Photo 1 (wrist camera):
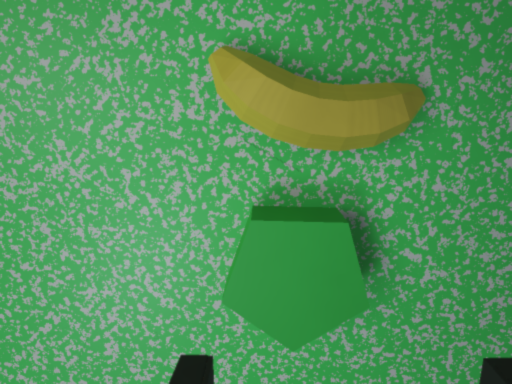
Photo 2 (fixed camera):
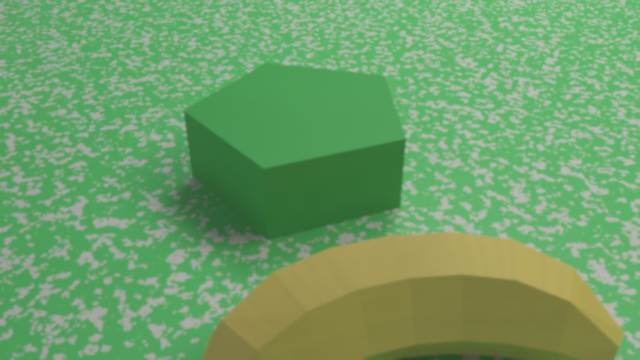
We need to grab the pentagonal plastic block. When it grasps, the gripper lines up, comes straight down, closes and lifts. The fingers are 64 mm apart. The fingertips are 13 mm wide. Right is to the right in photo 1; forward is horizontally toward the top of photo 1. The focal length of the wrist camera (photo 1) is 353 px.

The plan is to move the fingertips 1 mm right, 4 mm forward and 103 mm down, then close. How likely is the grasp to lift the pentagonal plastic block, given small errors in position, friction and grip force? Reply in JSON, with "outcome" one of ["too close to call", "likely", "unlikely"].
{"outcome": "too close to call"}

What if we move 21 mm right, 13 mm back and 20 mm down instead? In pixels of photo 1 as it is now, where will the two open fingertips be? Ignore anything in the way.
(292, 365) and (503, 367)
